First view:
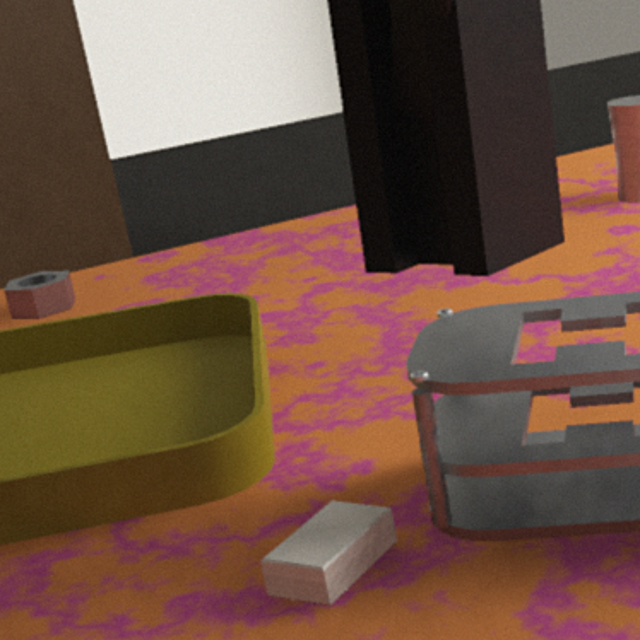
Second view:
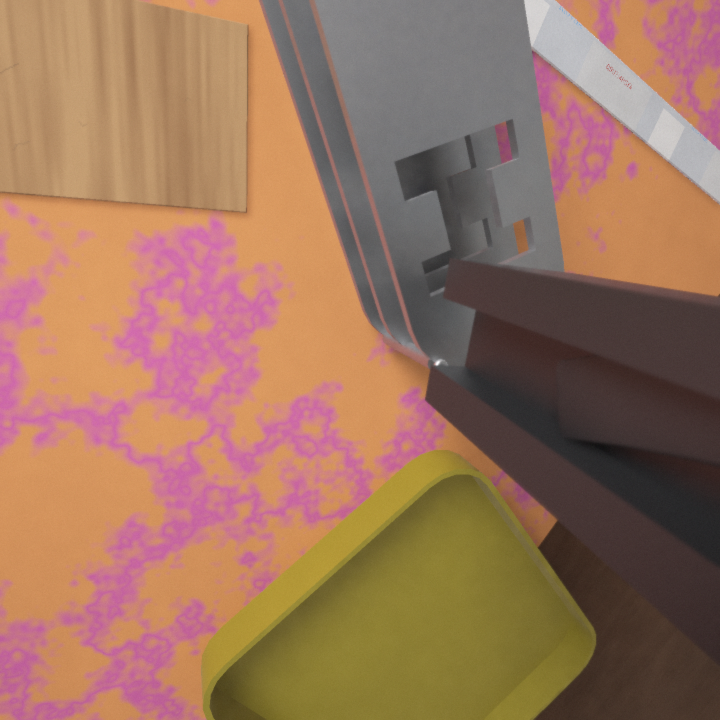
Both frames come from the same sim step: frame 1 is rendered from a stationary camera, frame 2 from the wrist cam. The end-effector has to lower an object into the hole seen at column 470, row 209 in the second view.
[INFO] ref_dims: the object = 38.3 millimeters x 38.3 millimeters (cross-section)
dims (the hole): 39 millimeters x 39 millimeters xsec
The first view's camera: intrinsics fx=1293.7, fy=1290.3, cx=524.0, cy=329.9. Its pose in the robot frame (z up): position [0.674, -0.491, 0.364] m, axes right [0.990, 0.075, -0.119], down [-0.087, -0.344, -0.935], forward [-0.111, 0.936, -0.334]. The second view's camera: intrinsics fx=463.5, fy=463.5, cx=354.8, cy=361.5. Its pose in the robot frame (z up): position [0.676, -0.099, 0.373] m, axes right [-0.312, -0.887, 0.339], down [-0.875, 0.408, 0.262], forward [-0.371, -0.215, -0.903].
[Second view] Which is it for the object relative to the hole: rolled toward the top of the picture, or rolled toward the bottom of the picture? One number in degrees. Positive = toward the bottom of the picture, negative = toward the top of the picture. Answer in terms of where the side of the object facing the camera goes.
-26.5

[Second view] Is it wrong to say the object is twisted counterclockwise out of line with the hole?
Yes

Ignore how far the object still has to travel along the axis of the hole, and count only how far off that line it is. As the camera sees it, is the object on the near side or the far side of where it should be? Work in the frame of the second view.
the far side

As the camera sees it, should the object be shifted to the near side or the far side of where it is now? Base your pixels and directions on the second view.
the near side

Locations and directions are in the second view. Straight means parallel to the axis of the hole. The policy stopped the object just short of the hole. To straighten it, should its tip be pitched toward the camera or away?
Its tip should be pitched toward the camera.

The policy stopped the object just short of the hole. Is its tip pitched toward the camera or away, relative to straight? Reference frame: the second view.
Its tip is pitched away from the camera.

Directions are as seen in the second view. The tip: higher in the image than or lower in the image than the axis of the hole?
Lower

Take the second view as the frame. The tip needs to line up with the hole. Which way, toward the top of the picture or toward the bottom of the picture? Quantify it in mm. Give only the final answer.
33 mm up

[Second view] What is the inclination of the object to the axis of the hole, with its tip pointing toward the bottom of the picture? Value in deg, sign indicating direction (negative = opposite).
-1.8

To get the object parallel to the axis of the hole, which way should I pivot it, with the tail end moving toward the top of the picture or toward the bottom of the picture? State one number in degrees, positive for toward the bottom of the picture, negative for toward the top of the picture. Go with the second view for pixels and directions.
-1.8
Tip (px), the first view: (466, 257)
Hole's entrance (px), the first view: (591, 330)
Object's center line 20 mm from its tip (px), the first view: (457, 182)
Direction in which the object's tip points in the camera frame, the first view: [0.11, 0.96, 0.26]
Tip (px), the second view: (499, 336)
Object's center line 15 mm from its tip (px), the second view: (533, 351)
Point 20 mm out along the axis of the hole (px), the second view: (515, 207)
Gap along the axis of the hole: 19 mm
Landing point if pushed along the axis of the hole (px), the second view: (461, 323)
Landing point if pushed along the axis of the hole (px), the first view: (476, 325)

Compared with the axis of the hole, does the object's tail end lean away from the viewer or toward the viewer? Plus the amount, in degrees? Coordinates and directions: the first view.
4.5° away
